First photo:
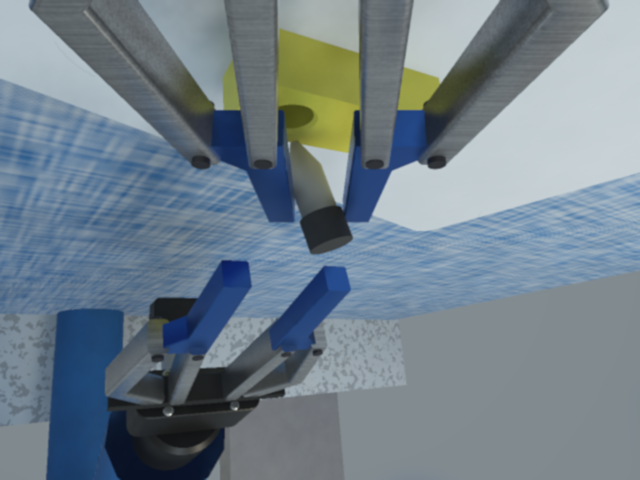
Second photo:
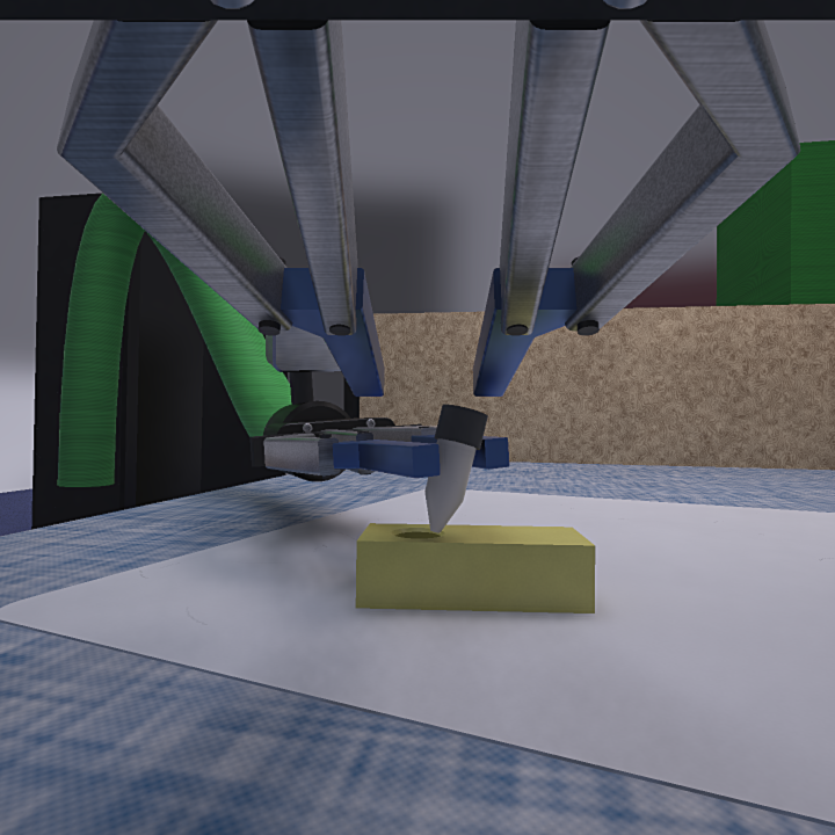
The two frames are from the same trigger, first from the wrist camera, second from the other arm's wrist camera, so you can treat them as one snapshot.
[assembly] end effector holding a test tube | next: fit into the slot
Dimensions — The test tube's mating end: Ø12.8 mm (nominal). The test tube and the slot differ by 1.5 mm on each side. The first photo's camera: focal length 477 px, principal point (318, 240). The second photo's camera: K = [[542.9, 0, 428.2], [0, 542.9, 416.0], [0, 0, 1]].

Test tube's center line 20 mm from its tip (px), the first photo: (312, 192)
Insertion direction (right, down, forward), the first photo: [-0.08, -0.96, 0.28]
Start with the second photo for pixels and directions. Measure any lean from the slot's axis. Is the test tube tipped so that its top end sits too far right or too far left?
right
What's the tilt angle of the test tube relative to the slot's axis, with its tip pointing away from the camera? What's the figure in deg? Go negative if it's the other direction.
-6
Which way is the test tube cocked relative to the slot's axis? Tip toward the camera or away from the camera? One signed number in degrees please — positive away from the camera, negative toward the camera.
-6
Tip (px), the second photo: (435, 531)
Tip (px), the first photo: (294, 142)
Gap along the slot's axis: 2 mm
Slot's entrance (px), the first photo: (290, 119)
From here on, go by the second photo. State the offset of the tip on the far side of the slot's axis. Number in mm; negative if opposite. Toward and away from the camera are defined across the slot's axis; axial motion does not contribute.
-10
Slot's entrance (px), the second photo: (417, 532)
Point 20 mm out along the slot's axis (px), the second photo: (418, 473)
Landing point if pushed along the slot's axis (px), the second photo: (435, 539)
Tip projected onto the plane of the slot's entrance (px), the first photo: (293, 136)
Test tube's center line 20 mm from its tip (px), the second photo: (450, 470)
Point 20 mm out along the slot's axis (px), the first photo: (294, 174)
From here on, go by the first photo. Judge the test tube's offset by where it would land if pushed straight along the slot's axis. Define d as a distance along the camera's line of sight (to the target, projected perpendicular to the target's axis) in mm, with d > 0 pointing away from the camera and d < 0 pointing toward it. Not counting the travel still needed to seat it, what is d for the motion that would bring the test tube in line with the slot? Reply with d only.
-12
